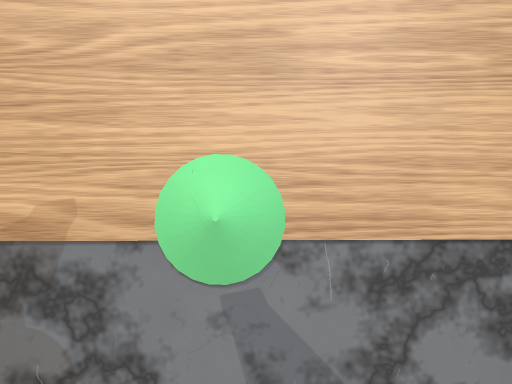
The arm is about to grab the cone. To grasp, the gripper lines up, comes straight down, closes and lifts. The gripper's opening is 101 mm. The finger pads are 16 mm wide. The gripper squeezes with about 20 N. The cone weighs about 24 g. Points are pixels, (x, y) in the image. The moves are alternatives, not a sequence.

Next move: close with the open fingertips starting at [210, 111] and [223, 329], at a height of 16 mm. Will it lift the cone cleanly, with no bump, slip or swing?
No

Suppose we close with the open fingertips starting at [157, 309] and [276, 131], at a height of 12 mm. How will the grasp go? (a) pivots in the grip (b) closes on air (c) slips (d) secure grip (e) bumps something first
c
